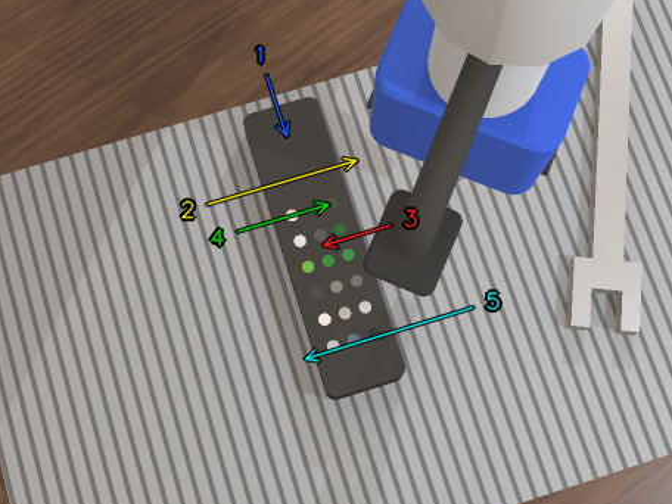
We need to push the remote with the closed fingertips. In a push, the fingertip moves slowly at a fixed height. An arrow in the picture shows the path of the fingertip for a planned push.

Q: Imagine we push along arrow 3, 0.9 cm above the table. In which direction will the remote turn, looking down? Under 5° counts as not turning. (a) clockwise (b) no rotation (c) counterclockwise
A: b
